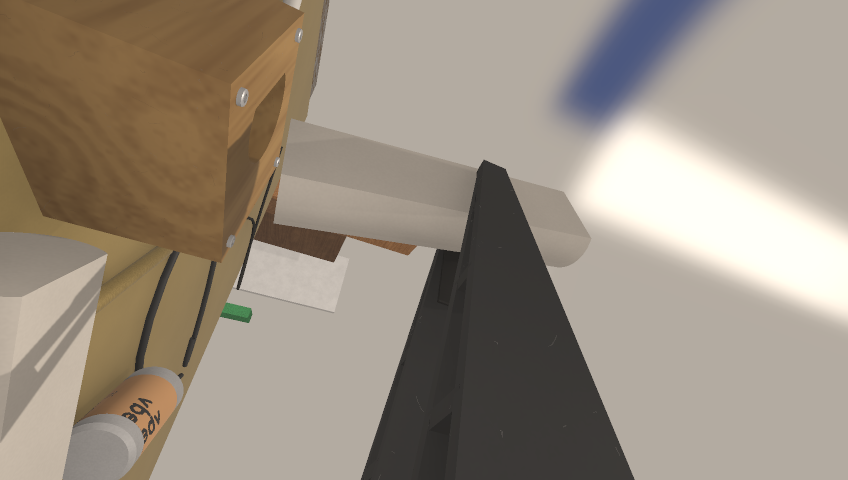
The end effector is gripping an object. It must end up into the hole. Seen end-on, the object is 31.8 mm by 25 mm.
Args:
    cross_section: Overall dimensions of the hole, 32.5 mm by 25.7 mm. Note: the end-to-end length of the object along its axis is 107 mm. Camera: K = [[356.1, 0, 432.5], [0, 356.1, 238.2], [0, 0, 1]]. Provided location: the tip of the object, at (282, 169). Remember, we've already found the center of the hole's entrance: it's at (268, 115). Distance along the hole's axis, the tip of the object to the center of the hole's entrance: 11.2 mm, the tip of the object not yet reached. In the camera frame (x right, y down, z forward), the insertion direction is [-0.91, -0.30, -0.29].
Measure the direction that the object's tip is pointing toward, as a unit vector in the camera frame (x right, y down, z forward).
[-0.90, -0.15, -0.40]
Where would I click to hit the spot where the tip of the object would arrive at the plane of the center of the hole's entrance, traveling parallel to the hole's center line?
(241, 154)
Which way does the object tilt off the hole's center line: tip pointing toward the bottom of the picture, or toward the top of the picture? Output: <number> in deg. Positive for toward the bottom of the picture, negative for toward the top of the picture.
+7
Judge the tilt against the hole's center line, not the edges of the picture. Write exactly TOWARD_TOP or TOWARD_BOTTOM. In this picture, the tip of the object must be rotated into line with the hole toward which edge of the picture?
TOWARD_TOP
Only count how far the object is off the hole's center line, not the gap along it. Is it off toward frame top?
No
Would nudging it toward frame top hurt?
No
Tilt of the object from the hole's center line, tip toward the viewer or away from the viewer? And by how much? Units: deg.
8 degrees toward
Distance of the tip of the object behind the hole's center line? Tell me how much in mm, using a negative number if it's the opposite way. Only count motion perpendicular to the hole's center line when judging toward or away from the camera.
-16.7
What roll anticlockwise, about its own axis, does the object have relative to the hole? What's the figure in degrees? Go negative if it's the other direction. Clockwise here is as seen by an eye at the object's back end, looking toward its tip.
0
